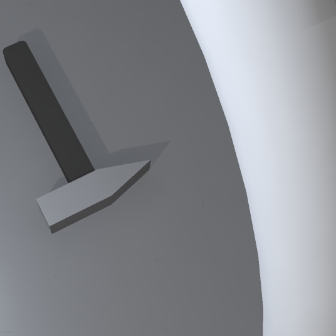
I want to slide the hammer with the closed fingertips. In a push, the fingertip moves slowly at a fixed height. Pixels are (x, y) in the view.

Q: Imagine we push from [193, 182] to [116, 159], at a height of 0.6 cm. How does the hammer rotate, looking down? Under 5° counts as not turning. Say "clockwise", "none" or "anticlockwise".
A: anticlockwise
